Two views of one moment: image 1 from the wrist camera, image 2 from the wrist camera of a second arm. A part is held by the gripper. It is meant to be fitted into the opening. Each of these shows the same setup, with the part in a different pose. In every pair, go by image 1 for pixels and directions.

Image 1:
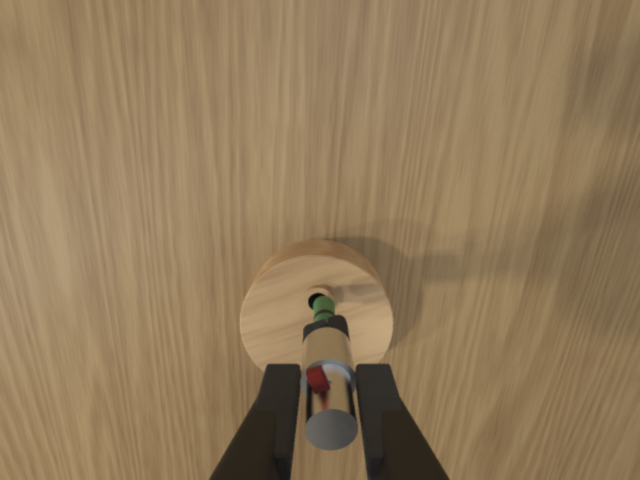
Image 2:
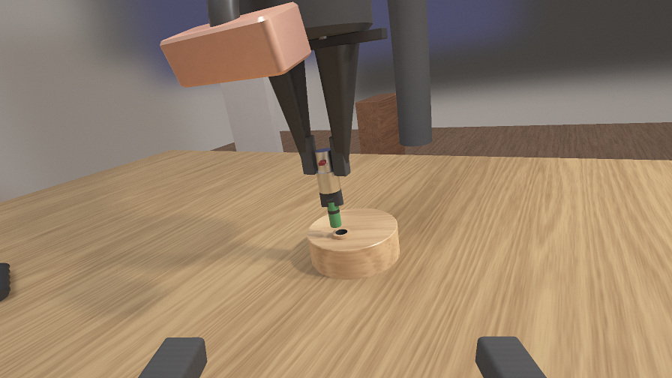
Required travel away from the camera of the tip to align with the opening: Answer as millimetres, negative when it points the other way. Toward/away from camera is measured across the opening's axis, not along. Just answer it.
2
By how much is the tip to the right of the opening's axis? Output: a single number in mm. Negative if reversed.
3
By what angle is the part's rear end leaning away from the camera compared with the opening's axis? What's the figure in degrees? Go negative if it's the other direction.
1
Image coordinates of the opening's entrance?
(318, 302)

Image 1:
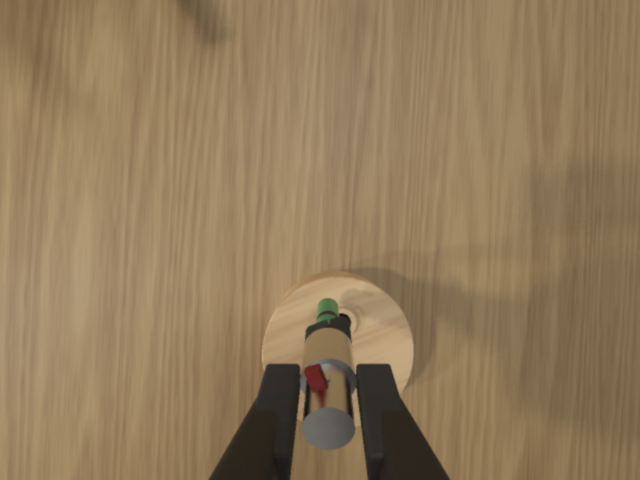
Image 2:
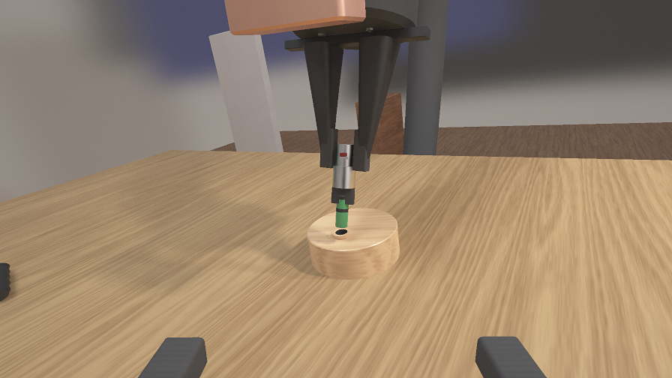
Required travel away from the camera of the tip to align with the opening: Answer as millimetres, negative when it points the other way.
12
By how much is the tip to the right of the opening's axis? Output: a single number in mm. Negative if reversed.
-3
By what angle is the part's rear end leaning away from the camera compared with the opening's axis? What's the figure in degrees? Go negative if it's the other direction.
13
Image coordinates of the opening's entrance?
(341, 323)
